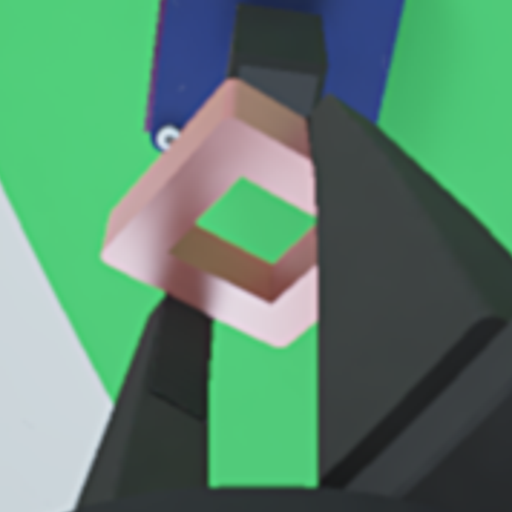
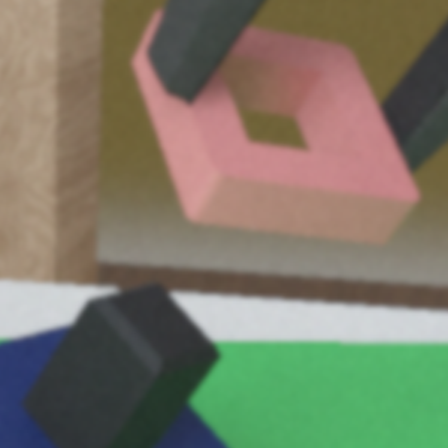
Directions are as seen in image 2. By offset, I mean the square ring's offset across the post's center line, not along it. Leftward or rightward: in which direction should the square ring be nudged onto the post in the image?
Rightward
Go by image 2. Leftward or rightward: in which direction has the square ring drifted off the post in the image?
Leftward
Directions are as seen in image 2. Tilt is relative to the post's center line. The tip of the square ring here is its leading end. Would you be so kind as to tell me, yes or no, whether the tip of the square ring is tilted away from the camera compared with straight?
Yes
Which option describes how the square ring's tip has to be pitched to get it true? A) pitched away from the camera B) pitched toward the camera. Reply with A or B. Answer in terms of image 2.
B
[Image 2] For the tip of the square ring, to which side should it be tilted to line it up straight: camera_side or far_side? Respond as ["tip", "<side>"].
["tip", "camera_side"]
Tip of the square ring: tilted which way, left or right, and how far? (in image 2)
3° to the right
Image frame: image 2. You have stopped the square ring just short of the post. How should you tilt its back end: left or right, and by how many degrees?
Right, 3°
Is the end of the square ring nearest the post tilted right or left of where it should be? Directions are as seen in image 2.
right
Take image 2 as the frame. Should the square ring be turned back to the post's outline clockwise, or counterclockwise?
counterclockwise
